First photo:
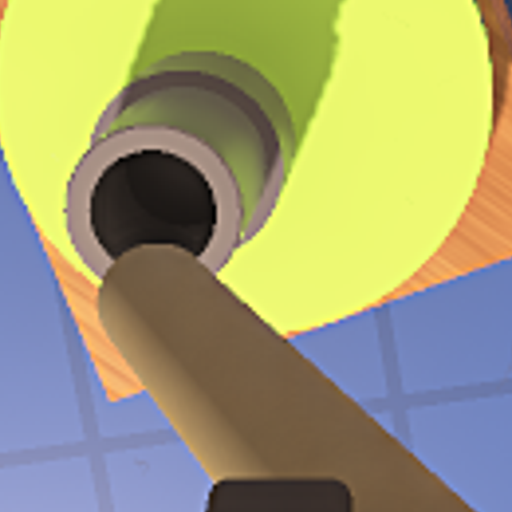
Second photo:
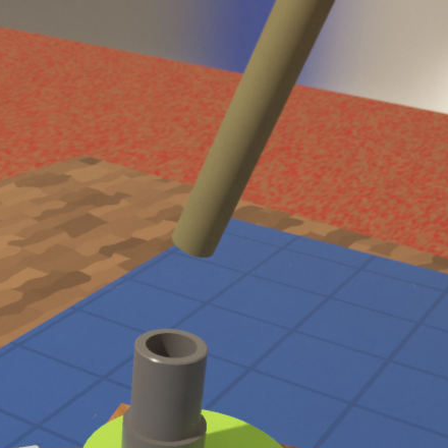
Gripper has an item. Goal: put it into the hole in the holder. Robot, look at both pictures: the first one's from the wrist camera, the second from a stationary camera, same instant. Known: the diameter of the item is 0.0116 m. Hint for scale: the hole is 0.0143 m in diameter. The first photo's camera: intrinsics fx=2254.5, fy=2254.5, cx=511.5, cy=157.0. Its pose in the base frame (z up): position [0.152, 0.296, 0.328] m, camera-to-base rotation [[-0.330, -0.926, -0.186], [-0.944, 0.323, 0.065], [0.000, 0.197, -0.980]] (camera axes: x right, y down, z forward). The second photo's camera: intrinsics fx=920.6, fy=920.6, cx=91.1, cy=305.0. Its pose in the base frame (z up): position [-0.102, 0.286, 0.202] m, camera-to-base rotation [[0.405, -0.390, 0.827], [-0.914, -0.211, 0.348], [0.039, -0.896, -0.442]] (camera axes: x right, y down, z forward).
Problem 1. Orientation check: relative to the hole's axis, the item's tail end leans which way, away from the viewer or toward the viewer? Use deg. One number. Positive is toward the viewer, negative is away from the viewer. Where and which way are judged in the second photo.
7.7

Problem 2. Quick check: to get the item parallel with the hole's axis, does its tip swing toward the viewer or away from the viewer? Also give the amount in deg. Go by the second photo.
7.7° toward
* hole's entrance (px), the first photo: (153, 212)
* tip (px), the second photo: (193, 244)
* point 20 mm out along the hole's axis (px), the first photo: (123, 255)

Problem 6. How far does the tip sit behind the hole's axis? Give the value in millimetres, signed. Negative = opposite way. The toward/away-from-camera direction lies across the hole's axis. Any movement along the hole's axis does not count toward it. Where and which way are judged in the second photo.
-4.4

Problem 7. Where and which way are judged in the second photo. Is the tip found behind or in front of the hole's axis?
in front
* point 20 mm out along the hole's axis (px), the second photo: (177, 279)
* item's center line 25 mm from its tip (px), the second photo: (231, 160)
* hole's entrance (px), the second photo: (171, 345)
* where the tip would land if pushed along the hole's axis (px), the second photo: (182, 354)
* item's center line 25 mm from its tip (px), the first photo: (202, 352)
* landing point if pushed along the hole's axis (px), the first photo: (200, 226)

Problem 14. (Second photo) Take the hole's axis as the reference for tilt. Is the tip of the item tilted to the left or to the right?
The tip is tilted to the left.

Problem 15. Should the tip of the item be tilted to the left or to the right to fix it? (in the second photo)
The tip should be tilted to the right.
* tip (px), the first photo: (156, 301)

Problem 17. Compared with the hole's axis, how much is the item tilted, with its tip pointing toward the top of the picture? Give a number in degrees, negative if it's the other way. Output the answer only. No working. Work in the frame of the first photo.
-3.9

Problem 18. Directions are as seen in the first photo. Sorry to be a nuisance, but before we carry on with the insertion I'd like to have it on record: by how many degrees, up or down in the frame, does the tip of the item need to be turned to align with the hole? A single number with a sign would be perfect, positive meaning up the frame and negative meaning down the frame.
+3.9°
